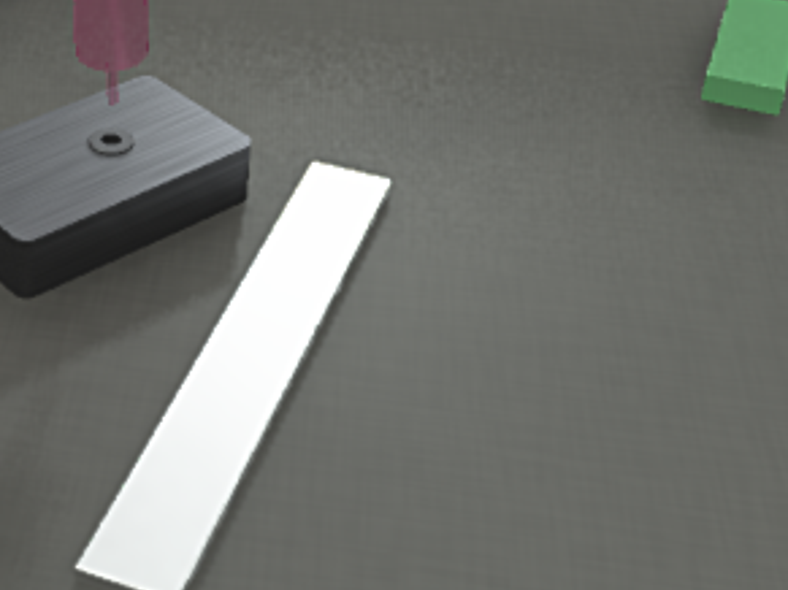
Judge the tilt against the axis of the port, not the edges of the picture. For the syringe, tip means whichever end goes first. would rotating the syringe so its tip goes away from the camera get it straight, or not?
no
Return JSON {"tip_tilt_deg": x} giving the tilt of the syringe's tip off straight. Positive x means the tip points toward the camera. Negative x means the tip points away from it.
{"tip_tilt_deg": -5}
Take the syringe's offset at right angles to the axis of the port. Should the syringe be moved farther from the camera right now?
Yes
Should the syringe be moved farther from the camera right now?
Yes
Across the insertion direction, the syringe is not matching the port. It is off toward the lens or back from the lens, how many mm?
Toward the lens, 5.3 mm.
